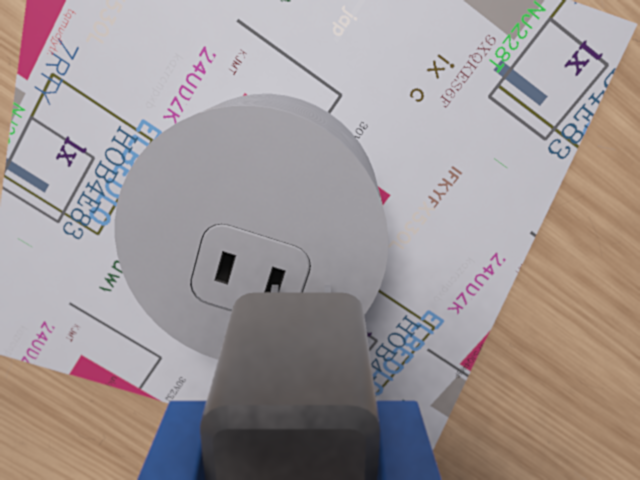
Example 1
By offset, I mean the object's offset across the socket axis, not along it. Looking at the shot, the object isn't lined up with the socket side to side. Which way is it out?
Right
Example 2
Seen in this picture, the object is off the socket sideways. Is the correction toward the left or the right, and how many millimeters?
Toward the left, 13.6 mm
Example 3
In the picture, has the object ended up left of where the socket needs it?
No
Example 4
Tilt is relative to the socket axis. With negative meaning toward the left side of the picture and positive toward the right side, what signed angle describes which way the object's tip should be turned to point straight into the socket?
+4°
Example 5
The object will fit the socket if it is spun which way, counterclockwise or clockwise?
clockwise
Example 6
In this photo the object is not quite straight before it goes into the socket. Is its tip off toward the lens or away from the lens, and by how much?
Toward the lens, 4°
